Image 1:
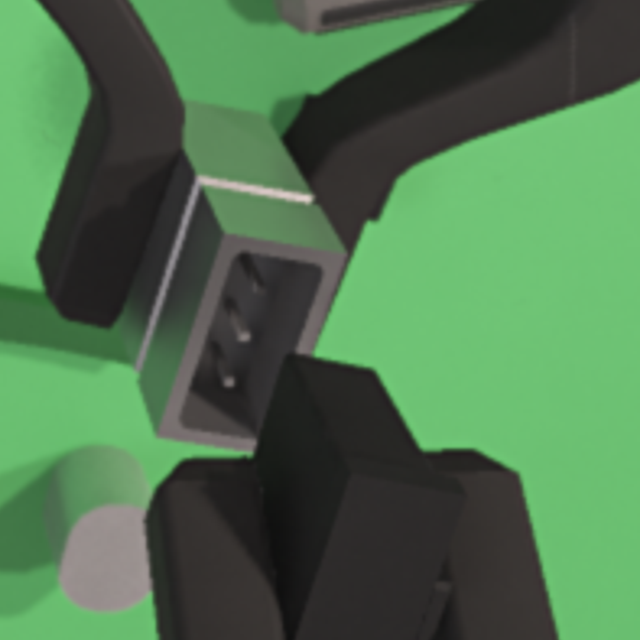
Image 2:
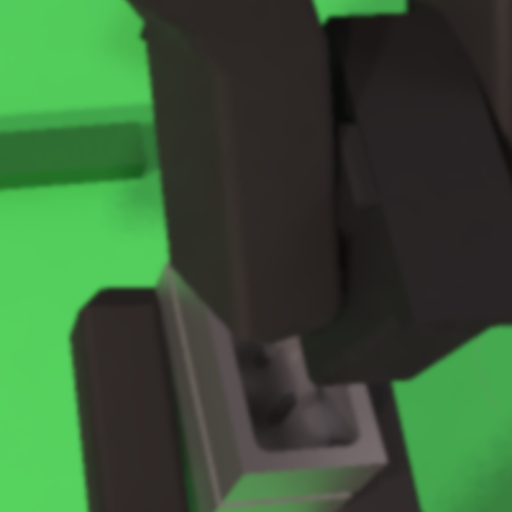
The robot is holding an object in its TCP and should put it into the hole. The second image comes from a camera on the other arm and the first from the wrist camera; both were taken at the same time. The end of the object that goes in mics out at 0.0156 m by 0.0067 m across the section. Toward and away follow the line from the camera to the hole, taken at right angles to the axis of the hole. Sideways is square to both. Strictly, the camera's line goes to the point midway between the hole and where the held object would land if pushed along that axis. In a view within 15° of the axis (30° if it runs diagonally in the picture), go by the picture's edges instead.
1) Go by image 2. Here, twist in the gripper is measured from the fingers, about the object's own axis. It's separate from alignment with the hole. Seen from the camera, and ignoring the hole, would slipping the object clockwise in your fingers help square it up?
No

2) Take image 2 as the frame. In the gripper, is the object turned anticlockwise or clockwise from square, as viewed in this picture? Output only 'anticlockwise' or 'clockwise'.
clockwise

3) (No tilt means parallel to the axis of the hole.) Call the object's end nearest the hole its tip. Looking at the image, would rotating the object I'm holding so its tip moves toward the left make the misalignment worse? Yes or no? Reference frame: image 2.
Yes

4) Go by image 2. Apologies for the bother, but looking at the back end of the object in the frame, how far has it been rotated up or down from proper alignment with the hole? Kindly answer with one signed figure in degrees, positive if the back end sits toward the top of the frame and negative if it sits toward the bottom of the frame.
-4°

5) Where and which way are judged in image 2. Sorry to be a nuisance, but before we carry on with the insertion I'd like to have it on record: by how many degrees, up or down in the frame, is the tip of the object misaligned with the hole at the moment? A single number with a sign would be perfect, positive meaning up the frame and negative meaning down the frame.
+4°

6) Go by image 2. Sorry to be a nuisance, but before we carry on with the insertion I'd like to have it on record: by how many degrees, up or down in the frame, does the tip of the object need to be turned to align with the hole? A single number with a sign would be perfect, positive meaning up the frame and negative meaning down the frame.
-4°
